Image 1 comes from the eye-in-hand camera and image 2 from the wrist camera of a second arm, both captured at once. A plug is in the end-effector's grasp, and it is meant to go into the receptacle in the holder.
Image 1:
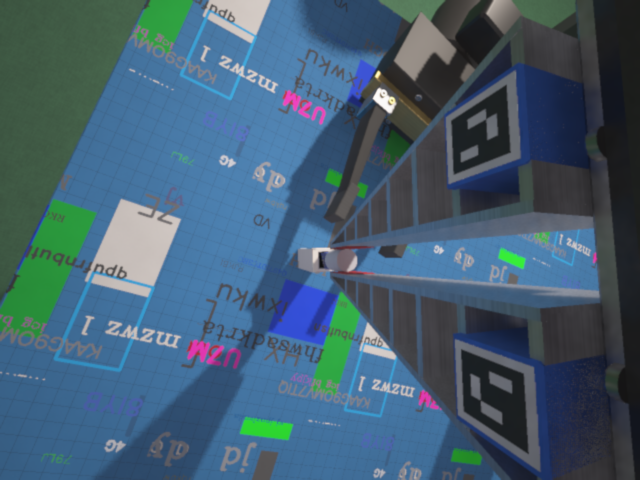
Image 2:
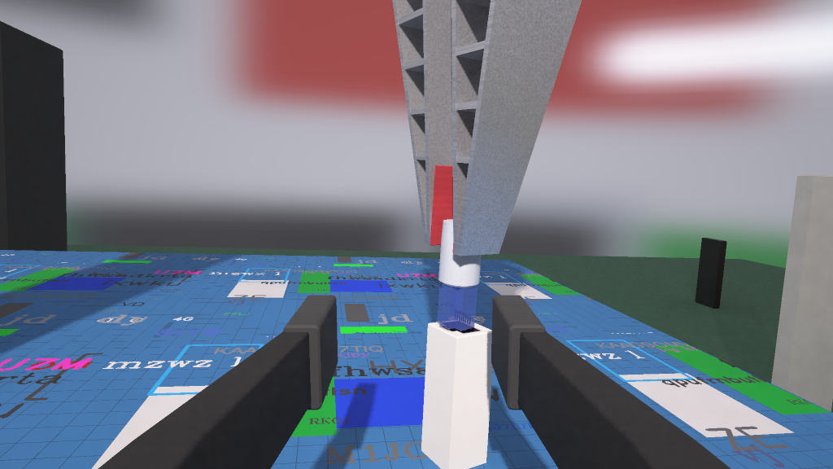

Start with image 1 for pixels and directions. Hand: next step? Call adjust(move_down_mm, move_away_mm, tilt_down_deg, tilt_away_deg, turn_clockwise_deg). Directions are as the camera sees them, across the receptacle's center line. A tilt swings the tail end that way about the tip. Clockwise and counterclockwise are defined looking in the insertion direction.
adjust(0.1, -2.2, 2, 0, 9)
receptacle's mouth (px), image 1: [323, 260]
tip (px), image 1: [326, 260]
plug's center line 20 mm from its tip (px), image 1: [337, 260]
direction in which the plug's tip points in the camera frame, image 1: [-0.32, 0.07, 0.95]
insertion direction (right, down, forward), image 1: [-0.30, 0.03, 0.95]
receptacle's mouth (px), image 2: [460, 326]
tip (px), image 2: [455, 324]
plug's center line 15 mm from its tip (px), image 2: [458, 282]
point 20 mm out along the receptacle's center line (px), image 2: [464, 270]
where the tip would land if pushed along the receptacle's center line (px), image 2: [455, 327]
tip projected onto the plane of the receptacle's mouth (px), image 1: [326, 260]
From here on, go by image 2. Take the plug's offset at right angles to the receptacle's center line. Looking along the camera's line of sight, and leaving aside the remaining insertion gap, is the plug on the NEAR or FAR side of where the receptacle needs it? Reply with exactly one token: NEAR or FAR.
NEAR
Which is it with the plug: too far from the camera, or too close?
Too close to the camera, 1.1 mm.
